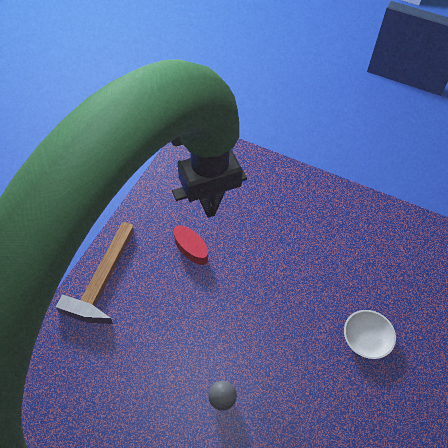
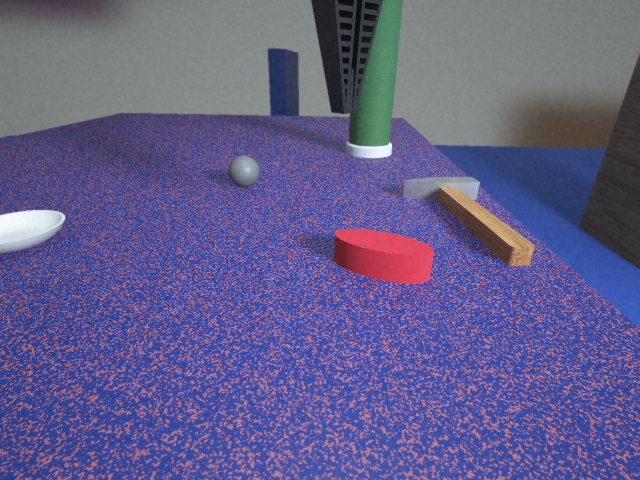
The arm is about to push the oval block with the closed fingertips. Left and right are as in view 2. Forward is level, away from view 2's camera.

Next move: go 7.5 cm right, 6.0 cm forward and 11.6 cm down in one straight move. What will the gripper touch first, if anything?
Nothing
